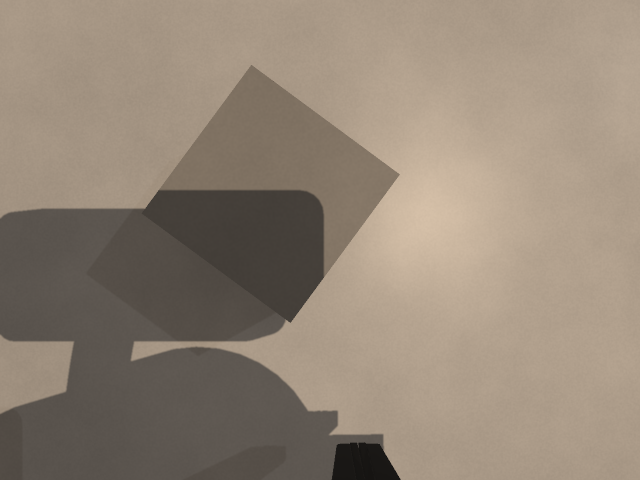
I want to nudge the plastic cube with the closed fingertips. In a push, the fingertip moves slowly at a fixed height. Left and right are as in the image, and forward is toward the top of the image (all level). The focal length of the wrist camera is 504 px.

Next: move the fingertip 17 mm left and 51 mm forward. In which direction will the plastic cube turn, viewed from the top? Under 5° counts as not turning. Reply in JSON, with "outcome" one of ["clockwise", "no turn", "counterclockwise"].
{"outcome": "clockwise"}
